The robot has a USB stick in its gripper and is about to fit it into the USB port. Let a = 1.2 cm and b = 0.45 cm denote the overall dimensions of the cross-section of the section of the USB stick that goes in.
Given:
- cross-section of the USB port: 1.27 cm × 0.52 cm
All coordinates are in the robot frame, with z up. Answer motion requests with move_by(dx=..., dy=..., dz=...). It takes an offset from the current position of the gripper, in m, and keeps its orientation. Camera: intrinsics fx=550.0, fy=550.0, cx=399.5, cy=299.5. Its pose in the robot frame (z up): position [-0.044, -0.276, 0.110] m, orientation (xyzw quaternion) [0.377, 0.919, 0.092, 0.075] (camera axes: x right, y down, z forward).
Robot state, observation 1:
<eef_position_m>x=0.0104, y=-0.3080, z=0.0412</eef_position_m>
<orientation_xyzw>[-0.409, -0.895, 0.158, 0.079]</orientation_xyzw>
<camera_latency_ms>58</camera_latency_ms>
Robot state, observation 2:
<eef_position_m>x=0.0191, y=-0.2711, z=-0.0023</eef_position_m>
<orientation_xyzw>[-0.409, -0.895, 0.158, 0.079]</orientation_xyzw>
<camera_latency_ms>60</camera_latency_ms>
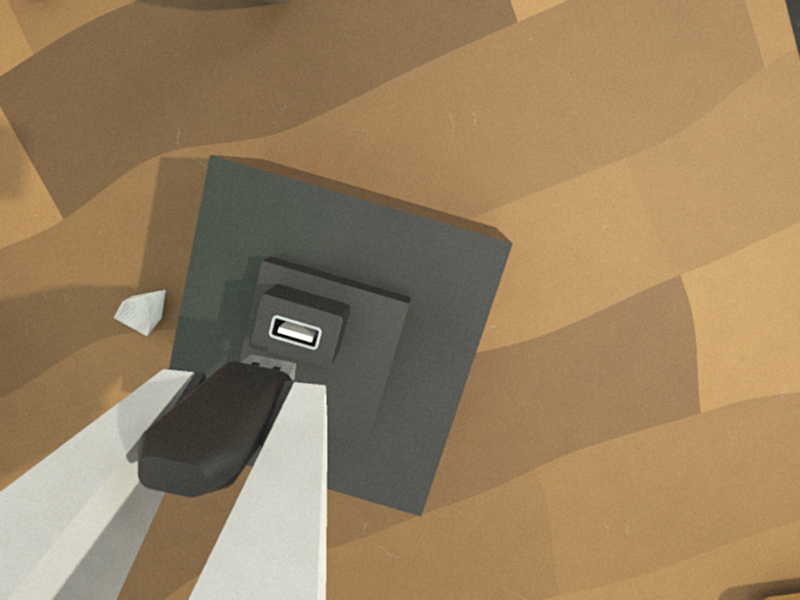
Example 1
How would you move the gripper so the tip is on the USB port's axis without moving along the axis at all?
move_by(dx=-0.0052, dy=-0.0017, dz=0.0000)
